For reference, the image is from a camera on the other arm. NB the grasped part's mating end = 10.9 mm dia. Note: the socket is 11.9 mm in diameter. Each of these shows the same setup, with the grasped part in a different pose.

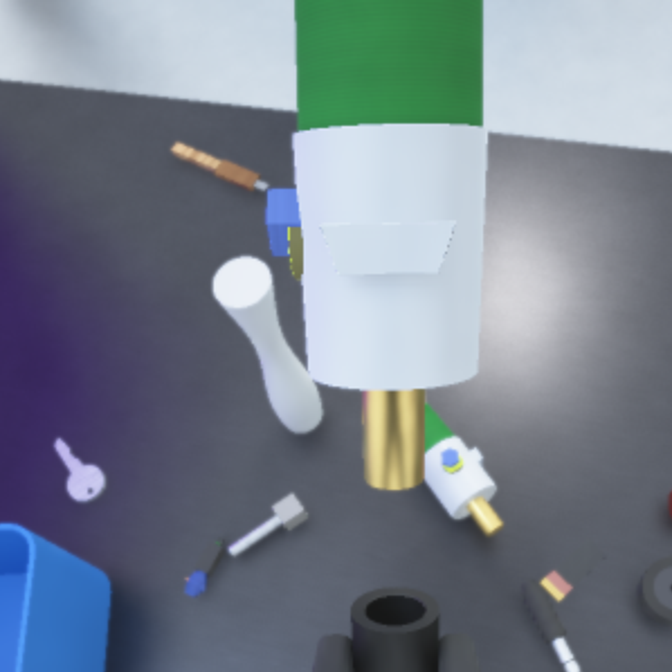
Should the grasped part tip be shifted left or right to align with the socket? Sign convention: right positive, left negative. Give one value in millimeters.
-0.3
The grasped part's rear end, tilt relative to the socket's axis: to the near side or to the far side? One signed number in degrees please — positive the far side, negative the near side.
0
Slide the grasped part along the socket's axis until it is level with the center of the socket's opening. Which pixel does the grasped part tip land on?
(396,609)

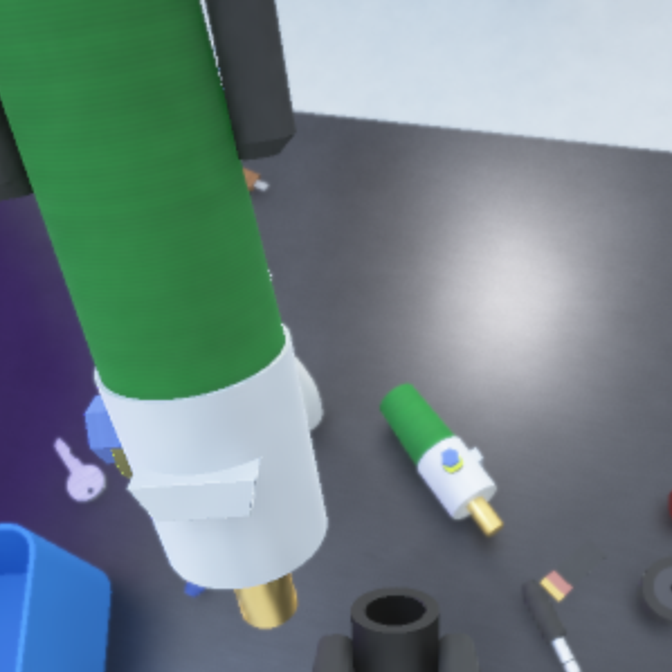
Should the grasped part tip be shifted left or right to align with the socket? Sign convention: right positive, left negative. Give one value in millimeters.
24.2
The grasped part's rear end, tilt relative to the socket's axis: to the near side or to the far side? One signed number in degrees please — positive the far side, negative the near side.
-15
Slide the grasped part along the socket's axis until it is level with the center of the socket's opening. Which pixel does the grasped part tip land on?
(271,616)

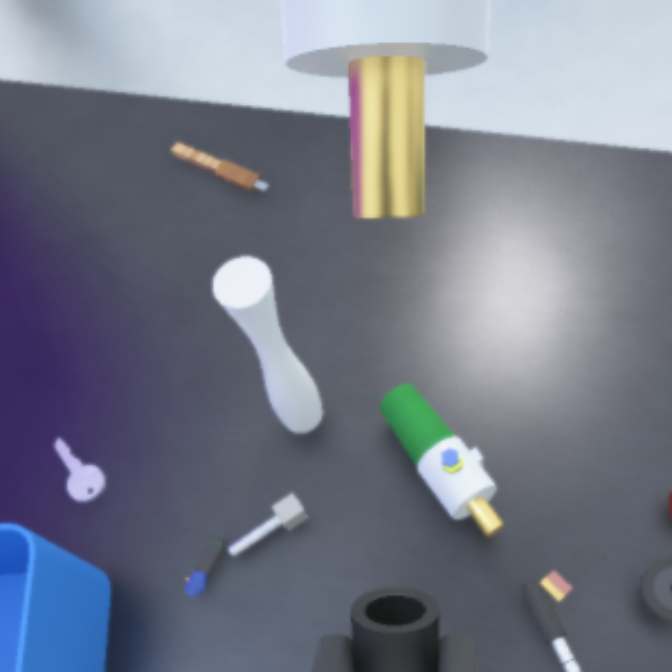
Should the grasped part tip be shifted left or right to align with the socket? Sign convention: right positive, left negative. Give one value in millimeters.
0.0
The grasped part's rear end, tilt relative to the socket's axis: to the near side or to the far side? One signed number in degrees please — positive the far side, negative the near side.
0
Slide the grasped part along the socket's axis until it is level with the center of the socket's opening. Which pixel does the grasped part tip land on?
(394,608)

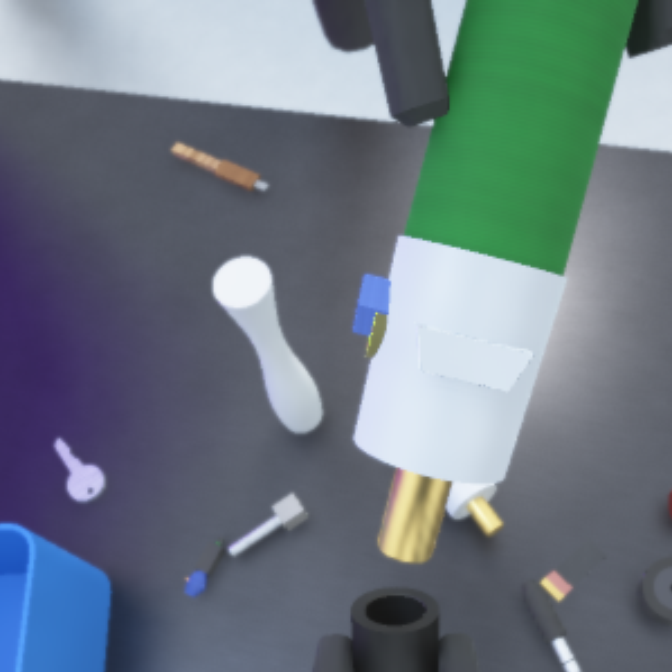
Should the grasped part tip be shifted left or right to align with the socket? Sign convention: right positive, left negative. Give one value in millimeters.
-1.9
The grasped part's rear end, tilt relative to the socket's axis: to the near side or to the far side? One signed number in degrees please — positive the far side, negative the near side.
4
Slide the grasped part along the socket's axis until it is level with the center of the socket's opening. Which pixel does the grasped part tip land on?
(404,603)

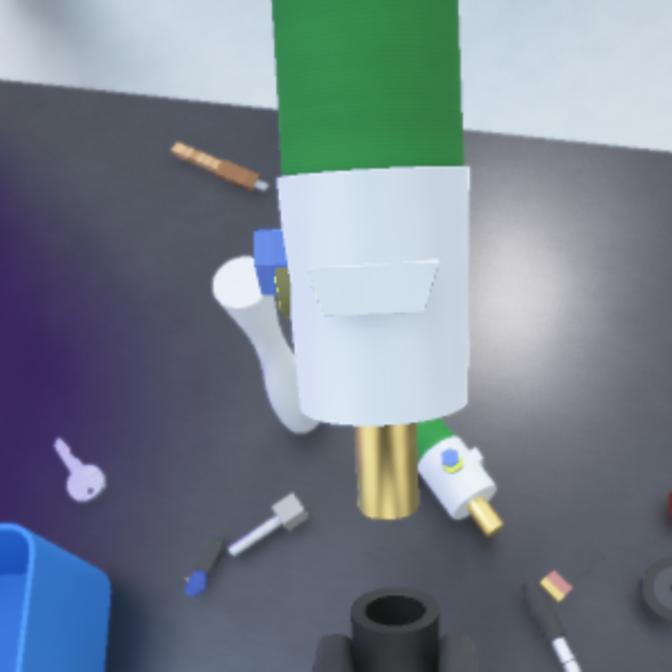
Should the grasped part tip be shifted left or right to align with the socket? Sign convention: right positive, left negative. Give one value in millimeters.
0.8
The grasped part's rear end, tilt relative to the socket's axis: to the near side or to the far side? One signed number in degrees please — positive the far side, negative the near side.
0
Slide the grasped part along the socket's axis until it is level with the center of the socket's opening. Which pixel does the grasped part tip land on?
(391,612)

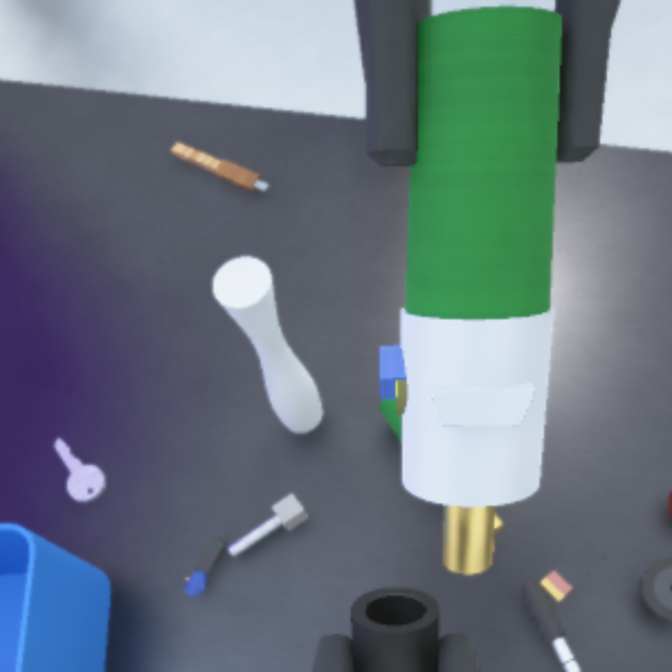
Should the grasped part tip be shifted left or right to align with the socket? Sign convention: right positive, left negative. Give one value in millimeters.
-14.9
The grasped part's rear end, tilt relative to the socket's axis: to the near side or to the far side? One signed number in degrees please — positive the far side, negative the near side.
0
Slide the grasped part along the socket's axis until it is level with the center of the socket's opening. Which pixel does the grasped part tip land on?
(467,563)

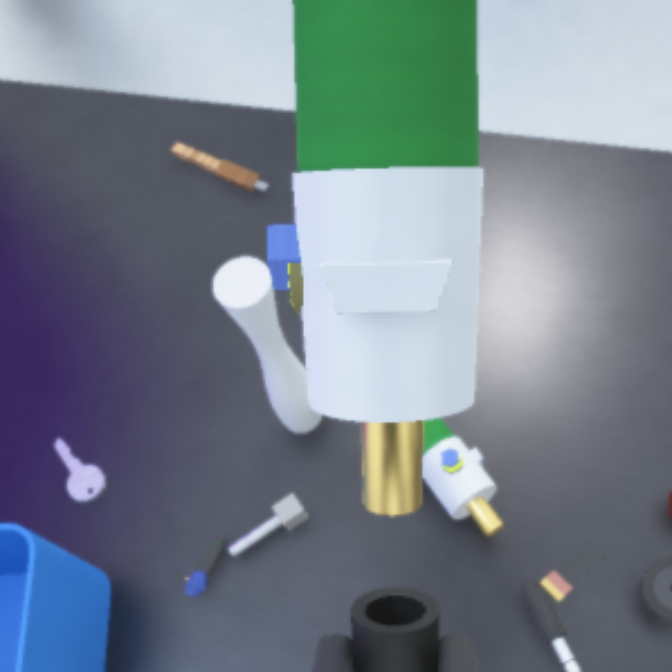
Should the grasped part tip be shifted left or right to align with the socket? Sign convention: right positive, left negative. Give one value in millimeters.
0.0
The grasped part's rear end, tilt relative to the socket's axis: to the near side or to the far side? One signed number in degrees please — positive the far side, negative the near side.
0
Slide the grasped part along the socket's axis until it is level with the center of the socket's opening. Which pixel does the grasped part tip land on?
(394,608)
